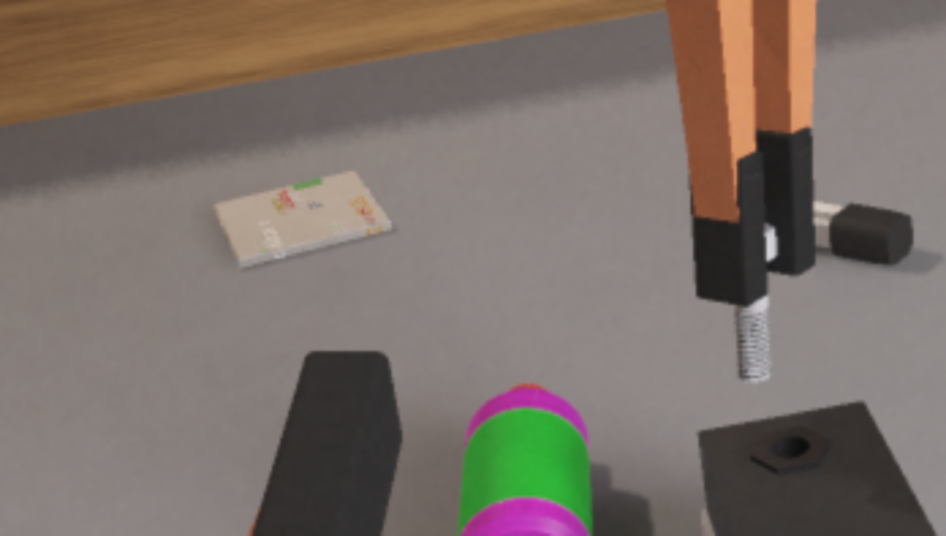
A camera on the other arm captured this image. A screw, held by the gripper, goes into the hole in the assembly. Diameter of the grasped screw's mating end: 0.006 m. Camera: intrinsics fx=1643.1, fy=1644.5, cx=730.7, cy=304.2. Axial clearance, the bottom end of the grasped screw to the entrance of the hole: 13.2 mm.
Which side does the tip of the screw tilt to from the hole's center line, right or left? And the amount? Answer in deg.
Left, 3°
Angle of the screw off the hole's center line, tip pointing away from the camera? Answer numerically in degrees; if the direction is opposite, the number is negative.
-6
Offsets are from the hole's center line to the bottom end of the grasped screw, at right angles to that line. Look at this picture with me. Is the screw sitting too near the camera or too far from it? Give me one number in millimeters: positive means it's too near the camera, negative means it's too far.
-3.5 mm
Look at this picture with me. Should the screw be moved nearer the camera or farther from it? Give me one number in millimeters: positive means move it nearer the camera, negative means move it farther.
+3.5 mm
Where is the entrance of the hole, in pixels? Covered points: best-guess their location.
(790, 447)
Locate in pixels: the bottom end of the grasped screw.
(754, 376)
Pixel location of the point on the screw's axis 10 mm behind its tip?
(752, 323)
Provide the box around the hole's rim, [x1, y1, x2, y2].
[770, 436, 810, 458]
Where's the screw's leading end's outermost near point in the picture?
(755, 382)
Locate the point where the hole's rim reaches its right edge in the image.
(810, 445)
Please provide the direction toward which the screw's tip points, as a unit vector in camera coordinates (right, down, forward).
[0.05, 0.93, 0.36]
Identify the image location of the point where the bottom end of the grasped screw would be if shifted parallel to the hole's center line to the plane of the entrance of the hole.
(761, 439)
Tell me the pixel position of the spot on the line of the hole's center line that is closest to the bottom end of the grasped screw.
(783, 382)
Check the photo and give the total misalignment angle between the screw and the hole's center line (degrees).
6°
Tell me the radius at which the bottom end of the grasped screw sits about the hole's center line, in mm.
6.1 mm
